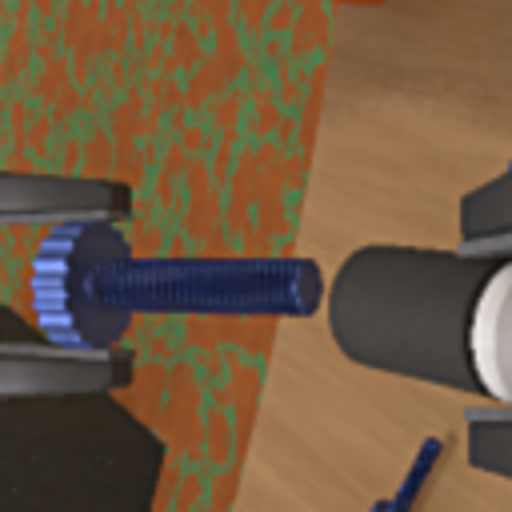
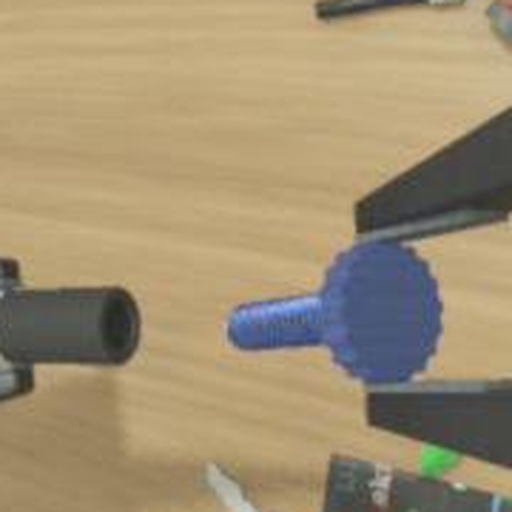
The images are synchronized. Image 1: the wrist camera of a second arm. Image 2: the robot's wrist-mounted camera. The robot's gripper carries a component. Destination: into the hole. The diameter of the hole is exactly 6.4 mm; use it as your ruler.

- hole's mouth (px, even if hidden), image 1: (375, 305)
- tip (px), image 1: (311, 287)
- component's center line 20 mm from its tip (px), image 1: (147, 285)
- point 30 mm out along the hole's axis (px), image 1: (216, 278)
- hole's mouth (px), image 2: (120, 326)
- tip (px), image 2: (244, 327)
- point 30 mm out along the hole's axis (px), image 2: (323, 327)
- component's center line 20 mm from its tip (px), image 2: (336, 317)
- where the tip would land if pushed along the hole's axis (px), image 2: (136, 327)
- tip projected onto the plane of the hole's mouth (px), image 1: (409, 303)
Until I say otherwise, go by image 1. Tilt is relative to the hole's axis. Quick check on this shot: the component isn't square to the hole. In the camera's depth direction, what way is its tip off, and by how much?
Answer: Away from the camera, 29°
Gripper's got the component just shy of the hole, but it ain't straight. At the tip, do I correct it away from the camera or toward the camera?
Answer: Toward
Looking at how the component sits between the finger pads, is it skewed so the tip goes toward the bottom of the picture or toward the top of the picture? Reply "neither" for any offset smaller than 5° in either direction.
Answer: neither
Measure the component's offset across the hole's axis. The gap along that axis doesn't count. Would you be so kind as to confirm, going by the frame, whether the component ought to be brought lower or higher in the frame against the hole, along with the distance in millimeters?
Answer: Lower, 0.7 mm
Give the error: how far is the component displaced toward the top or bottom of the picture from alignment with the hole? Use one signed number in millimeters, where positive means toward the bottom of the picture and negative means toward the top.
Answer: -0.7 mm
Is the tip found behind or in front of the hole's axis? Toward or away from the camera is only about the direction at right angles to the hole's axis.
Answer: behind
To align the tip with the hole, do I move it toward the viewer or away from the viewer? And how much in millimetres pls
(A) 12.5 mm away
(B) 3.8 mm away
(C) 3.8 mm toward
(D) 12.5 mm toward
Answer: C
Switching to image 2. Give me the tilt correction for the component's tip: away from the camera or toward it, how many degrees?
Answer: Toward the camera, 30°
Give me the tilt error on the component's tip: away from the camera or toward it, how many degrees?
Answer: Away from the camera, 30°
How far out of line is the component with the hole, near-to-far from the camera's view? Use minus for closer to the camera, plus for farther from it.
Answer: +3.9 mm
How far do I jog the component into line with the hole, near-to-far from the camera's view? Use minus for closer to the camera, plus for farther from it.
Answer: -3.9 mm
